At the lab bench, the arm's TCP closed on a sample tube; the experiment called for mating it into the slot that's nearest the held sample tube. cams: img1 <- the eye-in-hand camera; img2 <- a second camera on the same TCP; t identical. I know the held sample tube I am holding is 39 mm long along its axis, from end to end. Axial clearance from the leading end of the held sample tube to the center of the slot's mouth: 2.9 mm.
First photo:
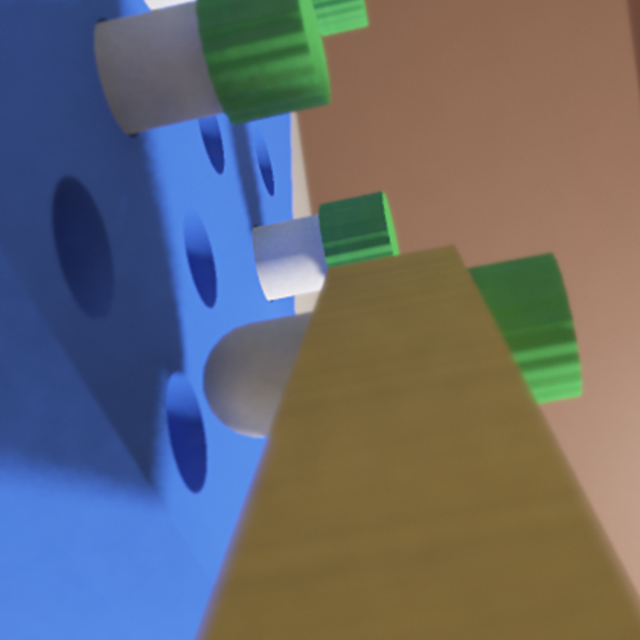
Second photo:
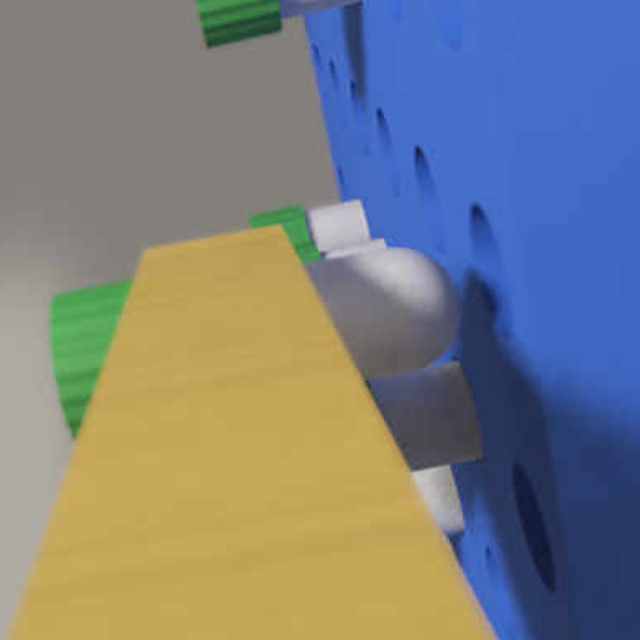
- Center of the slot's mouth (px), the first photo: (187, 432)
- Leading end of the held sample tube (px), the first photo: (205, 389)
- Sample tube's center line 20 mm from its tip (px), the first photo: (389, 355)
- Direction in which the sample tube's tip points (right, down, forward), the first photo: [-0.98, 0.18, 0.05]
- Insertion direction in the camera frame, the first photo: [-0.98, 0.20, 0.08]
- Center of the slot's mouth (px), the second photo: (490, 271)
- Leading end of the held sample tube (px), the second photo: (458, 298)
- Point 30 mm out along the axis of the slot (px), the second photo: (178, 340)
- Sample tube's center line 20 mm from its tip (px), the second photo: (255, 336)
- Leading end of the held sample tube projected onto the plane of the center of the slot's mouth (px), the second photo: (487, 292)
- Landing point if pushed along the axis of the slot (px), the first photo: (179, 394)
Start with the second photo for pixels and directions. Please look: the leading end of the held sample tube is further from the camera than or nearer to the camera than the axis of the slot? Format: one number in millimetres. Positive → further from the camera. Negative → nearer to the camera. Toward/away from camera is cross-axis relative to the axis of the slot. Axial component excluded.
3.7
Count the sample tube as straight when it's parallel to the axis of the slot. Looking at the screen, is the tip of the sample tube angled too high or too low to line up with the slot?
Too low
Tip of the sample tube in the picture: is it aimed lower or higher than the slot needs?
lower
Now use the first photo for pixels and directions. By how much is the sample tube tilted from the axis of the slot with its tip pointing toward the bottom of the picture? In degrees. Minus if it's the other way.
-1
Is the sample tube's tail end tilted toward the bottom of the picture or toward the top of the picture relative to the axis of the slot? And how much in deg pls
1° down
